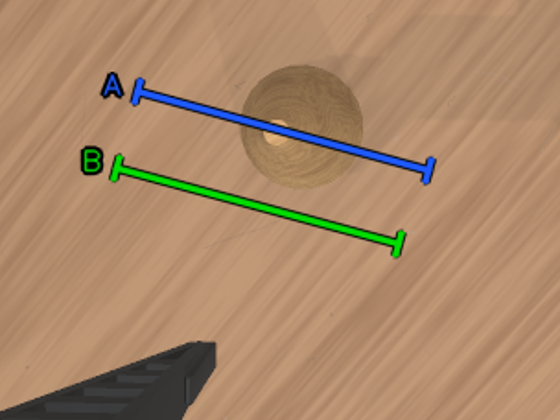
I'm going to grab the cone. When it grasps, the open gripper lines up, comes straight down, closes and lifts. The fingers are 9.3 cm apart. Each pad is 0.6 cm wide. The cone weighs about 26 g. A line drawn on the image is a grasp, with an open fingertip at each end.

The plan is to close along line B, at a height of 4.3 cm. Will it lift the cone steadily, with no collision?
No
